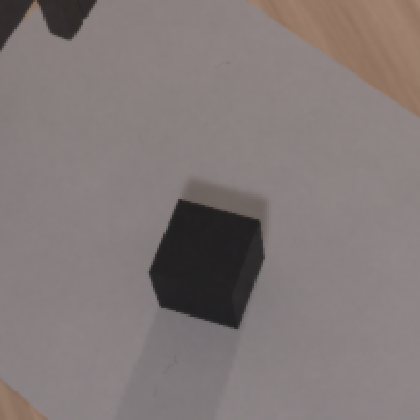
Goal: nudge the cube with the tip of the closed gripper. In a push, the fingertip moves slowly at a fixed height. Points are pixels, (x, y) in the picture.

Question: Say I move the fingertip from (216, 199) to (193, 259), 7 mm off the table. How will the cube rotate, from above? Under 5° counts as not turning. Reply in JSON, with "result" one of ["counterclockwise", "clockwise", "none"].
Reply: {"result": "counterclockwise"}
